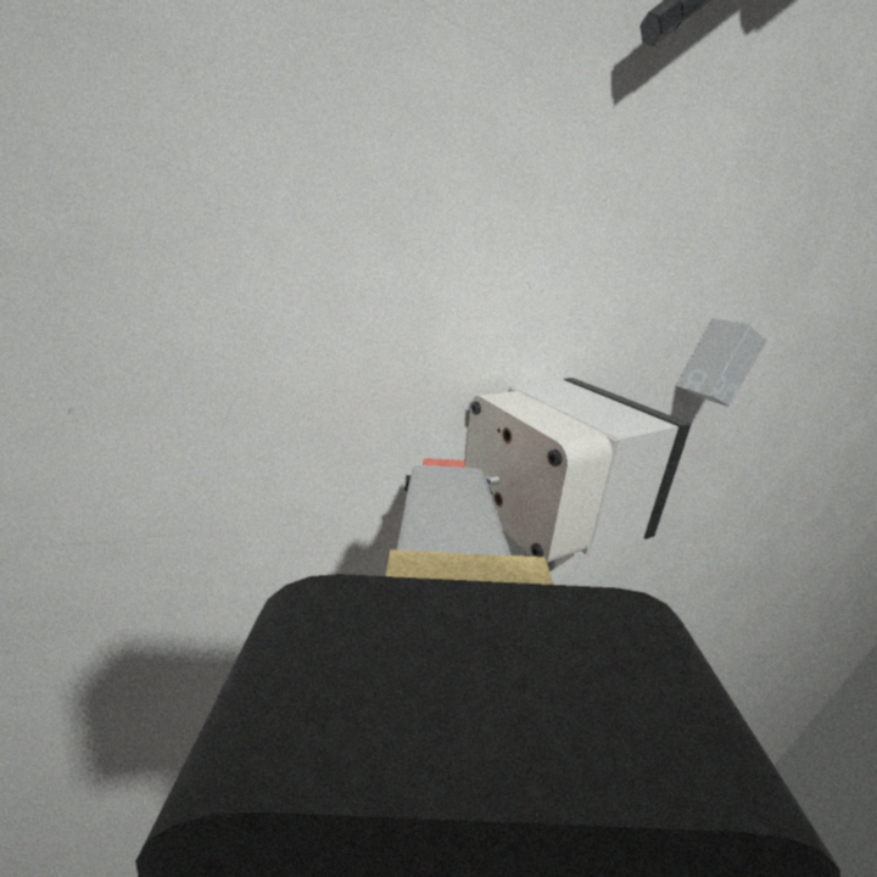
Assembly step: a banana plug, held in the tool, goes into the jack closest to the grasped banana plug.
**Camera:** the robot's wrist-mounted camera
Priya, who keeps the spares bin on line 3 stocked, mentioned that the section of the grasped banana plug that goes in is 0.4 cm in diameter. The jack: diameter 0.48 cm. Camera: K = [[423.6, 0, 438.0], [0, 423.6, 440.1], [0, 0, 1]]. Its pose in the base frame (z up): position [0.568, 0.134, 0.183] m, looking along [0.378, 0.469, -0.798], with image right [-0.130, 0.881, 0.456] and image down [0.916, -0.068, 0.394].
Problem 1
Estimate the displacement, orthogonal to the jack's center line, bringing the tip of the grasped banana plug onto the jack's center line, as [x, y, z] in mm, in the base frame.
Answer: [9.8, 0.8, 0.2]

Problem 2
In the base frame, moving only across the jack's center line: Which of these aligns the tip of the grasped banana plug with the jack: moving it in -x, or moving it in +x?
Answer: +x

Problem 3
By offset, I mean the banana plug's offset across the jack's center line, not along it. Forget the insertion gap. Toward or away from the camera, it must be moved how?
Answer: Away from the camera

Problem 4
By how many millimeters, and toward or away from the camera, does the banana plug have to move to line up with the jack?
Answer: 5.7 mm away from the camera.

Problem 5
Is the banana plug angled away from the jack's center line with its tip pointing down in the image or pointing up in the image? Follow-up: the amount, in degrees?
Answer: Unclear from this view: probably between 28 degrees up and 7 degrees down. A closer look or another angle would help.

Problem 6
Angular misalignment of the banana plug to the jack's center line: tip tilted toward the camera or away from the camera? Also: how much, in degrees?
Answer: Can't tell exactly from this view: somewhere between 6 degrees toward and 29 degrees away. I'd look again from closer, or from another side.
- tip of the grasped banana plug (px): (497, 479)
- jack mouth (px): (498, 499)
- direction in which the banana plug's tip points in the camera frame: [0.91, -0.13, 0.40]
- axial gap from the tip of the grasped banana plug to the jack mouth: 1.6 mm
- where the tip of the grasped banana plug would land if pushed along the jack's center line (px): (500, 478)
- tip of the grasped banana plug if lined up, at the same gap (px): (495, 500)
